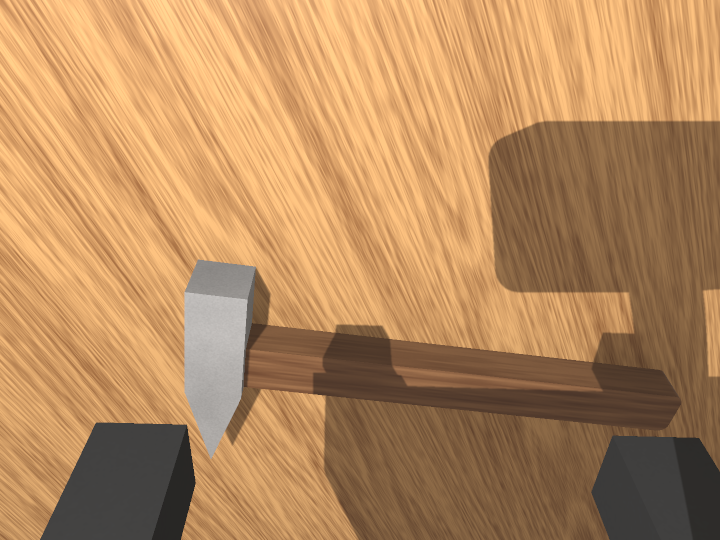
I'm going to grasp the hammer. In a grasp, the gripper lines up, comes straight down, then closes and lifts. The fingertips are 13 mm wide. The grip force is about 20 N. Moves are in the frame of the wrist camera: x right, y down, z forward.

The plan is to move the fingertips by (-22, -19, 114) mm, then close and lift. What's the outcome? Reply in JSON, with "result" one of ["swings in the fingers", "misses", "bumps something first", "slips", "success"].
{"result": "bumps something first"}

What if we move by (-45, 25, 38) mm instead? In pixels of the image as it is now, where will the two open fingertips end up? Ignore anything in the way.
(33, 515) and (331, 521)
